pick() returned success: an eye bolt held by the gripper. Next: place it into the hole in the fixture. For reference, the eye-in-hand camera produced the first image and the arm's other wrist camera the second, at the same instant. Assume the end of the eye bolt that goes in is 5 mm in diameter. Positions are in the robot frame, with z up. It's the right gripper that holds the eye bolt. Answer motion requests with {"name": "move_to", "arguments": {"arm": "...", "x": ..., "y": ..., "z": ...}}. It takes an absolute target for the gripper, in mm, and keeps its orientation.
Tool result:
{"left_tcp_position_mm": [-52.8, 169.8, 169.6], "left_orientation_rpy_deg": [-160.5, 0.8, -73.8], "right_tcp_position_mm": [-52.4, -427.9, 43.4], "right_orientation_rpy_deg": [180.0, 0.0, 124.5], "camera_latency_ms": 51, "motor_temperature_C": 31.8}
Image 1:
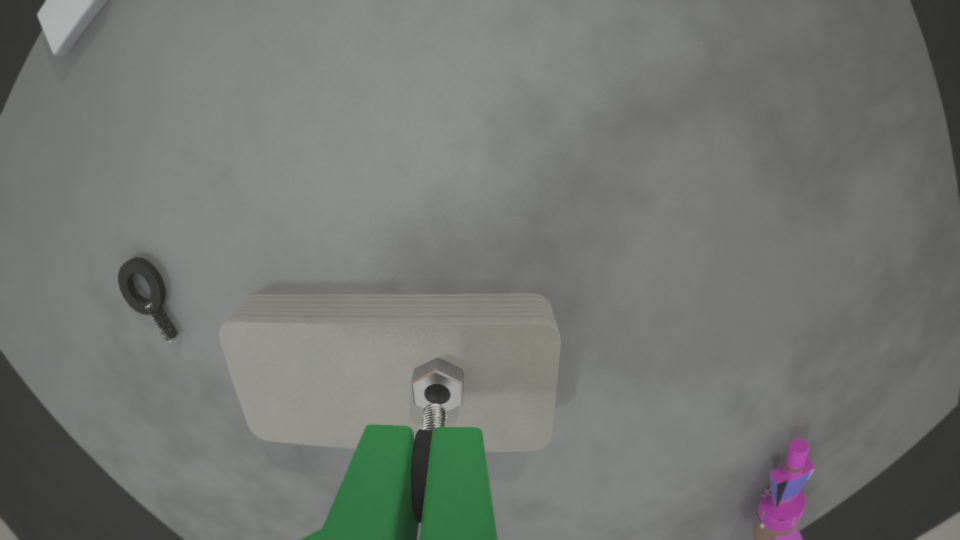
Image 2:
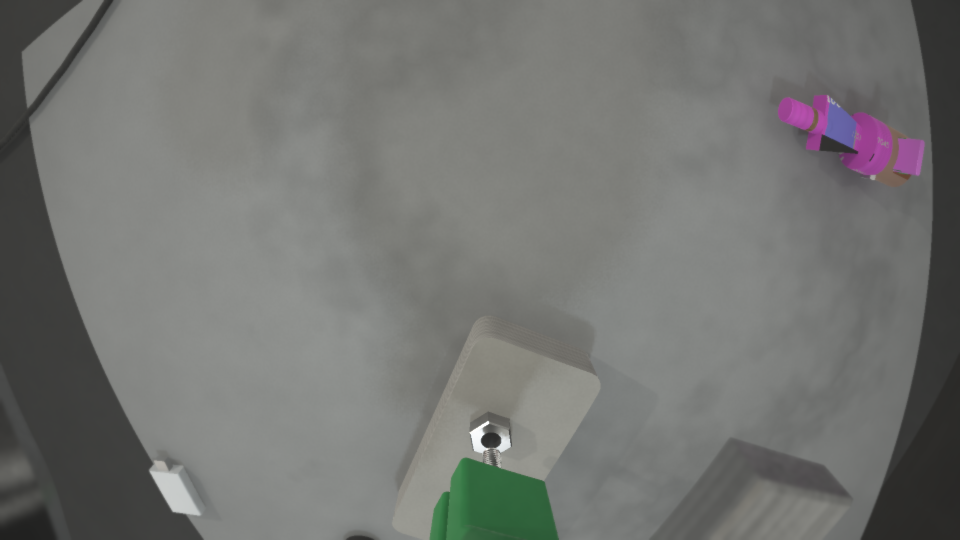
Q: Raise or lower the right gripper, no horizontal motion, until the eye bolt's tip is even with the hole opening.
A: {"name": "move_to", "arguments": {"arm": "right", "x": -52.4, "y": -427.9, "z": 37.5}}

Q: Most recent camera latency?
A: 51 ms

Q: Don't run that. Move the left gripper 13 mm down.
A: {"name": "move_to", "arguments": {"arm": "left", "x": -52.8, "y": 169.8, "z": 156.6}}
